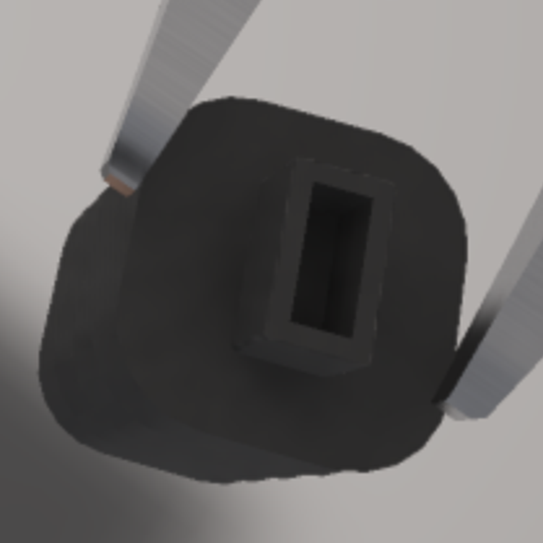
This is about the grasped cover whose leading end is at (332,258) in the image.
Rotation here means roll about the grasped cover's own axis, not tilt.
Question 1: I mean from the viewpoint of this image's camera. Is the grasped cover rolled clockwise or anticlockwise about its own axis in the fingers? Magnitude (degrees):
20 degrees anticlockwise
